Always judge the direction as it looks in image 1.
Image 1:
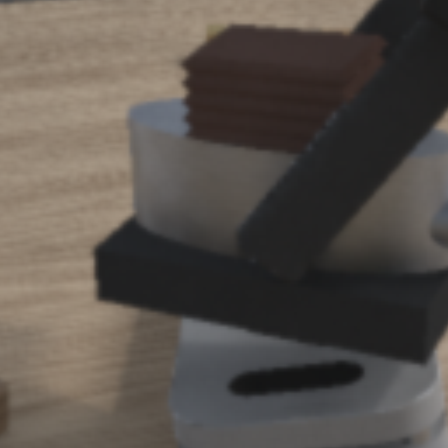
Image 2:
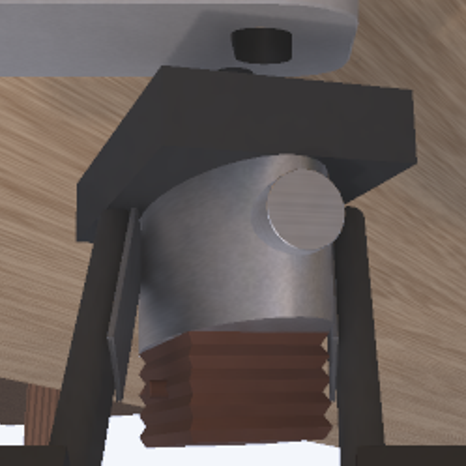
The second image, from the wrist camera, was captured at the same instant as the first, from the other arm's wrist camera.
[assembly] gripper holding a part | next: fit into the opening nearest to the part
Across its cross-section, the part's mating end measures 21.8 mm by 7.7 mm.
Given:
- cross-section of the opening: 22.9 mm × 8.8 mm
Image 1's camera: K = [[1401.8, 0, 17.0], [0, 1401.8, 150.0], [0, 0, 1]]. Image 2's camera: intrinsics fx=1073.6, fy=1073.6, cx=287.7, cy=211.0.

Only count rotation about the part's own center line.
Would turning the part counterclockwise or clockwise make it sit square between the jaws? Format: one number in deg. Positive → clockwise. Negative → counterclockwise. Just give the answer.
-21
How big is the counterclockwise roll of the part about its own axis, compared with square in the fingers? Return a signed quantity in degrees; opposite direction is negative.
-21
